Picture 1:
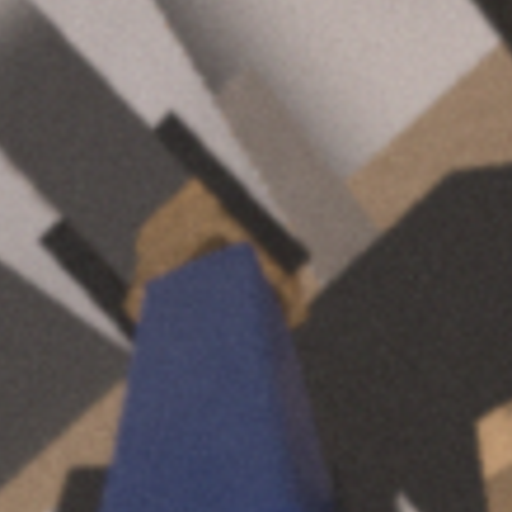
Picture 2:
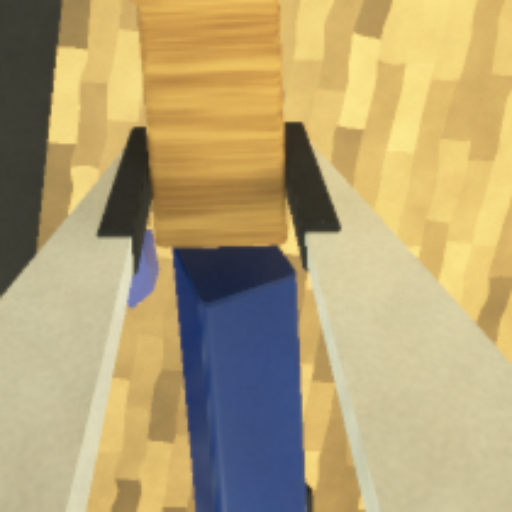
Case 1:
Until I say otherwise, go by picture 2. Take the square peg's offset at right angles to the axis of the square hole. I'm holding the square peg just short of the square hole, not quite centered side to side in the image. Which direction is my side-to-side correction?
Leftward.
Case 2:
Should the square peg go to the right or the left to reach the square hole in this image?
The left
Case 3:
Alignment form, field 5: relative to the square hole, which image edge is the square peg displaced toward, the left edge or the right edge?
Right edge
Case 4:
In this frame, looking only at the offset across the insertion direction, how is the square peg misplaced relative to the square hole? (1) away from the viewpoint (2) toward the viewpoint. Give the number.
2
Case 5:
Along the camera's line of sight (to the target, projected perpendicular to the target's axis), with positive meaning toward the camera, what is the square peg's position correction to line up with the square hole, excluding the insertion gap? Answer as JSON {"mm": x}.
{"mm": -1.3}
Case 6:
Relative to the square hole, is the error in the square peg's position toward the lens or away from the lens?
Toward the lens
